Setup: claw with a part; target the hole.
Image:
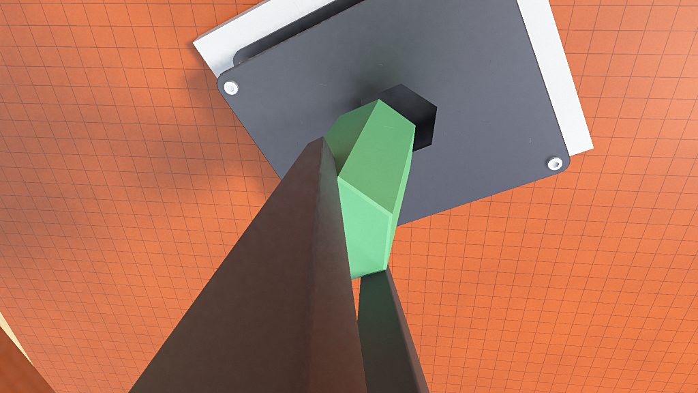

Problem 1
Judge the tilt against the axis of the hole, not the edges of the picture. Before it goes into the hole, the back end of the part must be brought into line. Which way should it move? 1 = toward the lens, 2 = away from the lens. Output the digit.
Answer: 2
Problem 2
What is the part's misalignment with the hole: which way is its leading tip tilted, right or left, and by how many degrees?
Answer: Right, 5 degrees
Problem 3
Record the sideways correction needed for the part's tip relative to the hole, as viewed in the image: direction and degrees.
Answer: Left, 5°
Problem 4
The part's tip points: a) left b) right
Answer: b
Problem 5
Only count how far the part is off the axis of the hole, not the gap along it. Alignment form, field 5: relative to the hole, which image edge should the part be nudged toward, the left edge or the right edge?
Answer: Right edge
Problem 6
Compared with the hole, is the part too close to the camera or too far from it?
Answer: Too far
